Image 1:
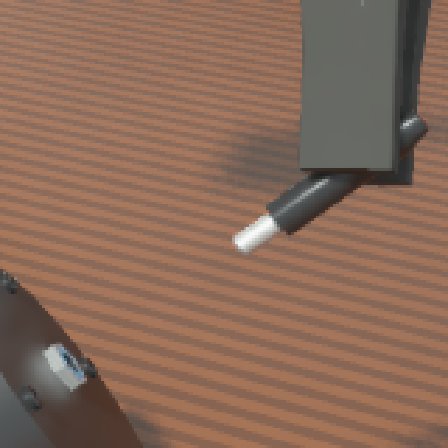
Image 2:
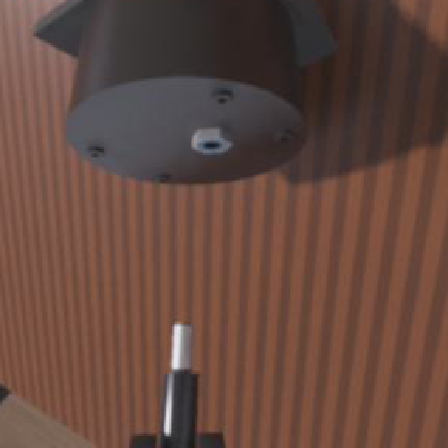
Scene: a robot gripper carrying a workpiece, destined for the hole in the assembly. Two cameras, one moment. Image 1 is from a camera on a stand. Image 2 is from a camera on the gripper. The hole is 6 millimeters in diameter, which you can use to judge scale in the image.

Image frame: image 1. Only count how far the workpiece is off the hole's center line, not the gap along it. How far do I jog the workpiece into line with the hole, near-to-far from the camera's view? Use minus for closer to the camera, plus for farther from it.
+8.0 mm
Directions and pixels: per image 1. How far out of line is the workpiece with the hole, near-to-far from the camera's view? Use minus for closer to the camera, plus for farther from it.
-8.0 mm
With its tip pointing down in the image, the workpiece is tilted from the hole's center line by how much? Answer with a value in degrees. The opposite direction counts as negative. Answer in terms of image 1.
1
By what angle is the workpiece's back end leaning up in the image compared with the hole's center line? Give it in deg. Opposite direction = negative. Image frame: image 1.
1
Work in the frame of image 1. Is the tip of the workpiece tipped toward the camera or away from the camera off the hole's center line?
away
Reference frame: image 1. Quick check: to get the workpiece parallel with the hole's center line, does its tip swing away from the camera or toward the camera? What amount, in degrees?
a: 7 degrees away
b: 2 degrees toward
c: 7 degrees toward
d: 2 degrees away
b
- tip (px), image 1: [238, 248]
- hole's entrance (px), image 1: [70, 362]
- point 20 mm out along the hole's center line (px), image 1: [136, 316]
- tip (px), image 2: [184, 323]
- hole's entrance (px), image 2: [212, 145]
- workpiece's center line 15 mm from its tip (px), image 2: [180, 392]
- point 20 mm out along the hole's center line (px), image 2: [212, 207]
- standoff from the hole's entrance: 50.3 mm
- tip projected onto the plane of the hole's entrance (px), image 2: [188, 148]
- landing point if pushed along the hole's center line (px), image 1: [64, 368]
